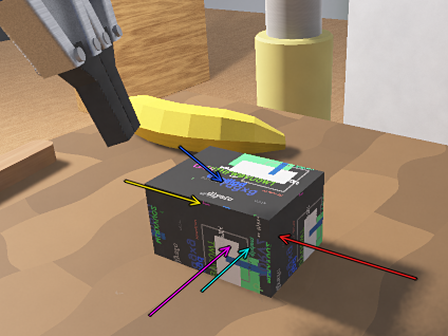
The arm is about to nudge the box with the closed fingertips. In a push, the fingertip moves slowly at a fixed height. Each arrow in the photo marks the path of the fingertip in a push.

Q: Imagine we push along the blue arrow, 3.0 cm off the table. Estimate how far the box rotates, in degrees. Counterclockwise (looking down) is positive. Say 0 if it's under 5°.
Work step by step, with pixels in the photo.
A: The push goes from (180, 147) to (221, 180).
In the photo, it goes mostly right.
The center of mass is at (237, 213). Projected to the push's height, it's at (236, 191).
The push's line passes through the center of mass.
Pushing right, through the center of mass, slides it with almost no turn.
Answer: 0
